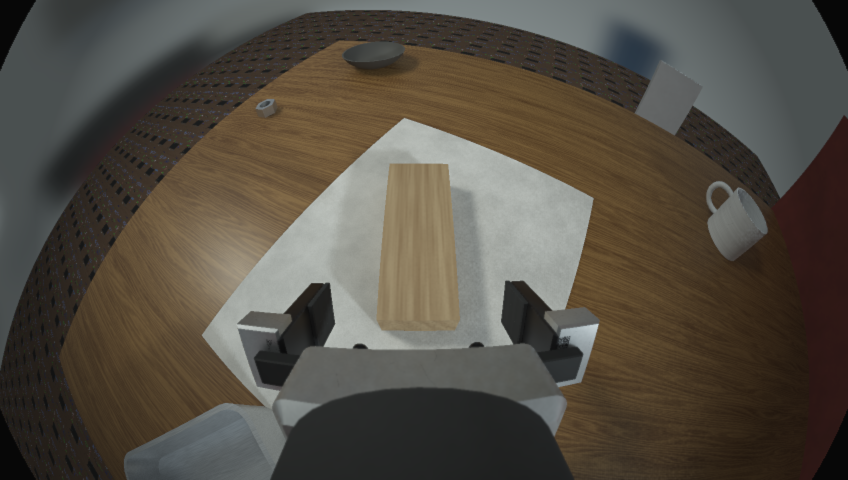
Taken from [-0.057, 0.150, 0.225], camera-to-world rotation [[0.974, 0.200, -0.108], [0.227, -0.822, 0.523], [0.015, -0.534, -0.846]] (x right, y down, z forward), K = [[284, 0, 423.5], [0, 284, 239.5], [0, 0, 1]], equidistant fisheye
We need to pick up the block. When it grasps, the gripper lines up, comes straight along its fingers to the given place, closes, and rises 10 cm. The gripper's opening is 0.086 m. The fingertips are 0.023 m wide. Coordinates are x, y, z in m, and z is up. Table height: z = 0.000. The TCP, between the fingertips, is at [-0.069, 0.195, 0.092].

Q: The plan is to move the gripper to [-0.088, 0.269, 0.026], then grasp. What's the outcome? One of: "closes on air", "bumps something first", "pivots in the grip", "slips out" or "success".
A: success
